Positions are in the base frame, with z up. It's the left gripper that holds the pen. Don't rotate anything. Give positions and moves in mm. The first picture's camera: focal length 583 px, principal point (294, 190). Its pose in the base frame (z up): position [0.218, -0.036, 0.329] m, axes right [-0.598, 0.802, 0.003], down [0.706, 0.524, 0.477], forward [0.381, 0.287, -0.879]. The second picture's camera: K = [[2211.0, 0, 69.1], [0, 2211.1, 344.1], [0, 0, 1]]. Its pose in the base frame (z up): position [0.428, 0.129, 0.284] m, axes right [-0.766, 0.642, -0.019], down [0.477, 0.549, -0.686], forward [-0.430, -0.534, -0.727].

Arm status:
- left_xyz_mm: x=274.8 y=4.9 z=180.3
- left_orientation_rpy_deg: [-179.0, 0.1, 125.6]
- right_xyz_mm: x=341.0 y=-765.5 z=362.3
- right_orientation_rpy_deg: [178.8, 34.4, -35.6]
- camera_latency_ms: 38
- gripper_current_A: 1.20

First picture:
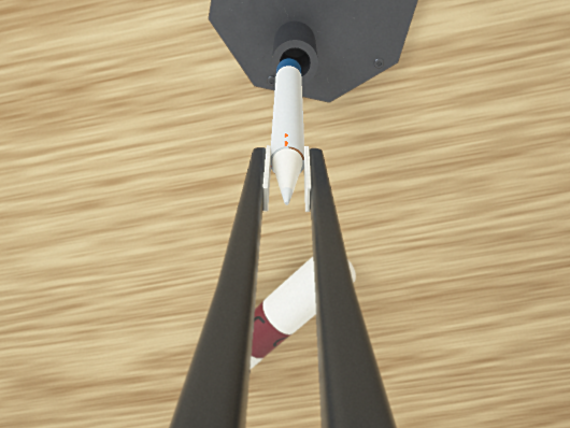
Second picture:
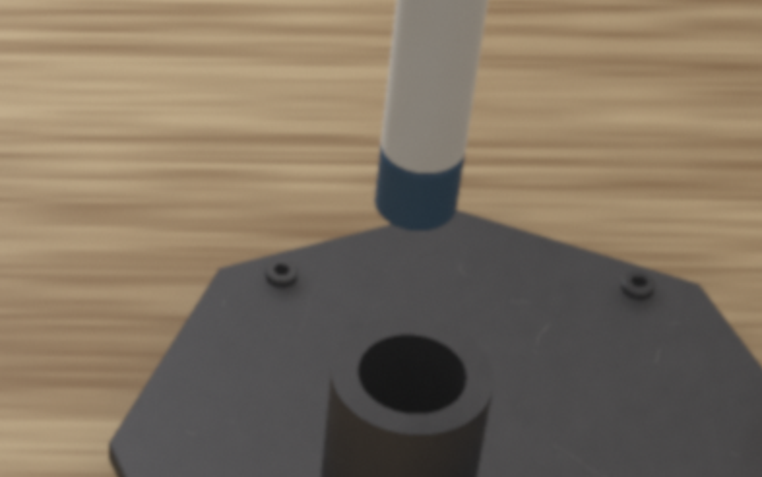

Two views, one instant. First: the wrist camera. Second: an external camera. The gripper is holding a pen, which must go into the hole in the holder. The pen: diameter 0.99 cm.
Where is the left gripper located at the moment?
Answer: x=274.8 y=4.9 z=180.3

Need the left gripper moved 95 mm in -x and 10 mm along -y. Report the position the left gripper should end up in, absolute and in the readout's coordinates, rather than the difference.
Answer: x=179.8 y=-5.1 z=180.3
